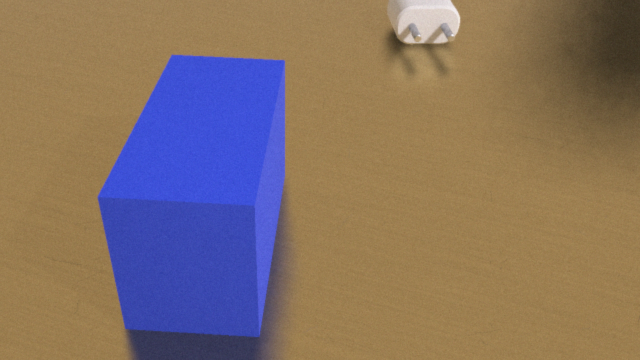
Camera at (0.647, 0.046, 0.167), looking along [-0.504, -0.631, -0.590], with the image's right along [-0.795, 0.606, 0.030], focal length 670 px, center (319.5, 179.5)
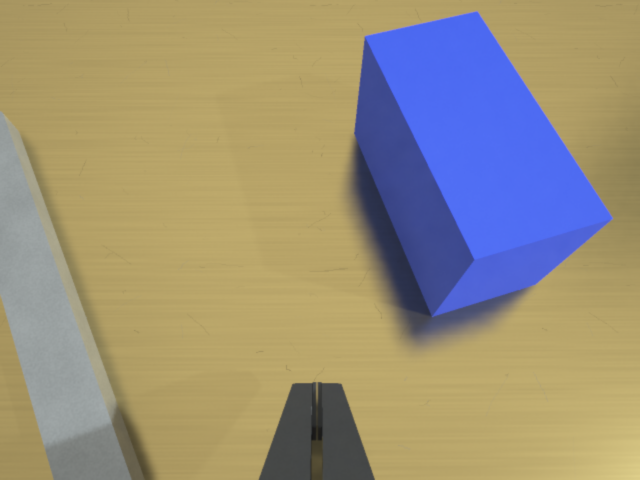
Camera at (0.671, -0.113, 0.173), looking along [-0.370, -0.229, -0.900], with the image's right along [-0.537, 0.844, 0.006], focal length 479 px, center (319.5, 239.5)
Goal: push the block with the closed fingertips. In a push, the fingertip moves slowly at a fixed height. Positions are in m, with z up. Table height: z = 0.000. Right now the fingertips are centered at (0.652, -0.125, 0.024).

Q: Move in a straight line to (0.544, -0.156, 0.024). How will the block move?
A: It slides, and turns clockwise by about 10° (seen from above).

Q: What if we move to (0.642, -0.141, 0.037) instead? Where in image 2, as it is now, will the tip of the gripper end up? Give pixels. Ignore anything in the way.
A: (289, 319)

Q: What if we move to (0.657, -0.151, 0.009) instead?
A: (245, 364)
